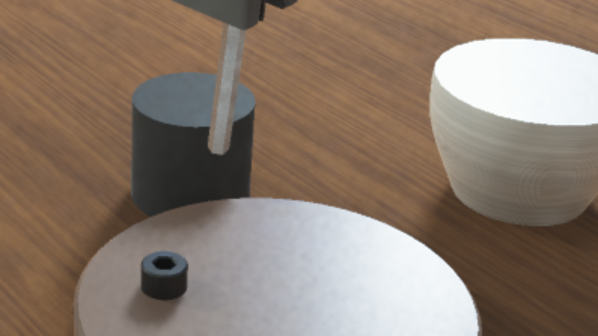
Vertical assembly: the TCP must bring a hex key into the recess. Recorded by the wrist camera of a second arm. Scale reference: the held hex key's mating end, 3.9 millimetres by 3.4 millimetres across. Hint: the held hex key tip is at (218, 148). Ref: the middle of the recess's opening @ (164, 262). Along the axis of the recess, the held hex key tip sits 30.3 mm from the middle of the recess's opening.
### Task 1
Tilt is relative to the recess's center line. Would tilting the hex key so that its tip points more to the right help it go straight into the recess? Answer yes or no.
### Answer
yes
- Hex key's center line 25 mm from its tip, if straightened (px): (223, 22)
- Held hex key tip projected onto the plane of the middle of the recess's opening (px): (212, 285)
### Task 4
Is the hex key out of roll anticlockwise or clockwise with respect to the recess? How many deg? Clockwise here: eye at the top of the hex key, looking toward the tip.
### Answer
Hard to tell from this view: probably between 8 deg clockwise and 25 deg anticlockwise. A closer look or another angle would help.
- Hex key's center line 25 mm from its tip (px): (232, 45)
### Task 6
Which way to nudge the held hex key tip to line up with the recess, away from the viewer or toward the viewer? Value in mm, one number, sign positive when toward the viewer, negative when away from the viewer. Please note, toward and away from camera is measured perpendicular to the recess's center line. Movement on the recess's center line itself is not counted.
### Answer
-7.1
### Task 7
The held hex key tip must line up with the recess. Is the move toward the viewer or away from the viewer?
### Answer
Away
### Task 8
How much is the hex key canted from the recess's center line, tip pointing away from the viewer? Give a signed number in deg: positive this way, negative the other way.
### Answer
17
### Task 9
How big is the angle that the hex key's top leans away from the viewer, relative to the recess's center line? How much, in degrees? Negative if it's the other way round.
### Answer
-17
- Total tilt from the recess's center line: 17 deg
